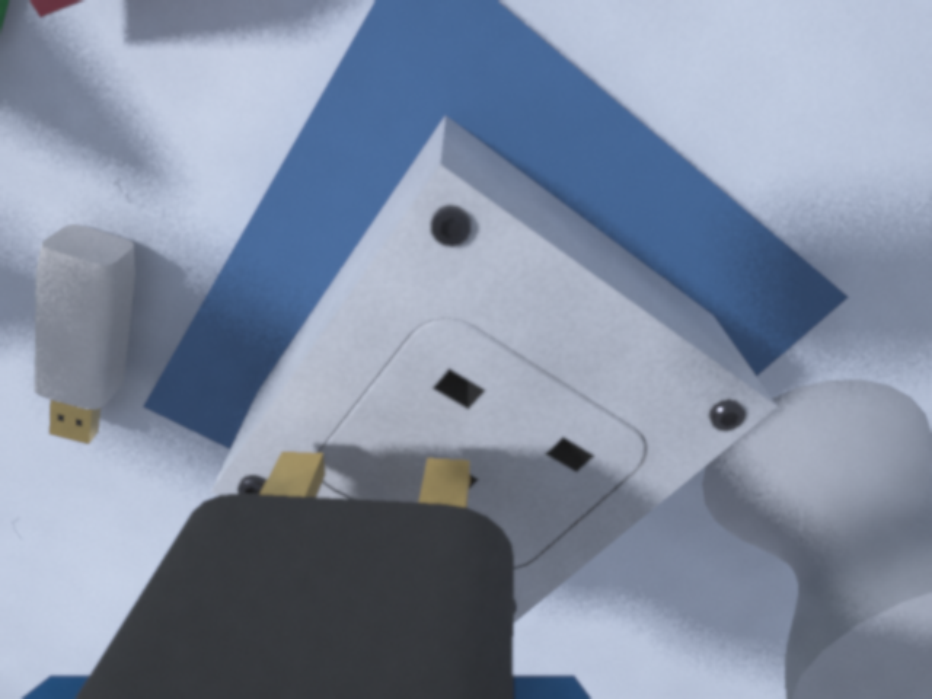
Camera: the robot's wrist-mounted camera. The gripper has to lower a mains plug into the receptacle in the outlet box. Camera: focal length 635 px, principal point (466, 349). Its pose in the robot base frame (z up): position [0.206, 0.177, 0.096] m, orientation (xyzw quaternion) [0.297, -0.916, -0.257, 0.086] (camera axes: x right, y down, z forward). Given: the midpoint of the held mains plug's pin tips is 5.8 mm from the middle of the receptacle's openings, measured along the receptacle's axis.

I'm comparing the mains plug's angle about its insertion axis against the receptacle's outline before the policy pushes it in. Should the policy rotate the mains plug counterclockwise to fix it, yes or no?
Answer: No.

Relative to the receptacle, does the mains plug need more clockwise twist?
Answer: Yes.

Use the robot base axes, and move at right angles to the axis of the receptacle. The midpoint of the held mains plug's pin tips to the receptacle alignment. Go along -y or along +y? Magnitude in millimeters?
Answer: -y, 14 mm

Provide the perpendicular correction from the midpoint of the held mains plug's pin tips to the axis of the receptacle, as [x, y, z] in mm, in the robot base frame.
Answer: [-9.7, -13.5, 0.0]

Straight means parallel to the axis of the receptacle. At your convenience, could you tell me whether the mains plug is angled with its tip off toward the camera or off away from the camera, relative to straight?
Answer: Away

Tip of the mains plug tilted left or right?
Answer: Right

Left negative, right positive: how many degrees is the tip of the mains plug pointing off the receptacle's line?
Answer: 5°

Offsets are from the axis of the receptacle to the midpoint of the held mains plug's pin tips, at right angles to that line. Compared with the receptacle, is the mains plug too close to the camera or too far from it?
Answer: Too far

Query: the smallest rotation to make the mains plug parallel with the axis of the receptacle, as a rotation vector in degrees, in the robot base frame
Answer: [1, -5, 0]

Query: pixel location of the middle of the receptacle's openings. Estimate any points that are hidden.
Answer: (479, 460)

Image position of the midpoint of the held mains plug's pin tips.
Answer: (380, 510)

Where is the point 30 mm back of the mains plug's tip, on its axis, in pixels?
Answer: (332, 692)

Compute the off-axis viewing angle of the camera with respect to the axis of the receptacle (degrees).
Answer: 41°

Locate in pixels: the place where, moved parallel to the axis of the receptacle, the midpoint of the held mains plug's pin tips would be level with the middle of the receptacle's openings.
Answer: (384, 485)
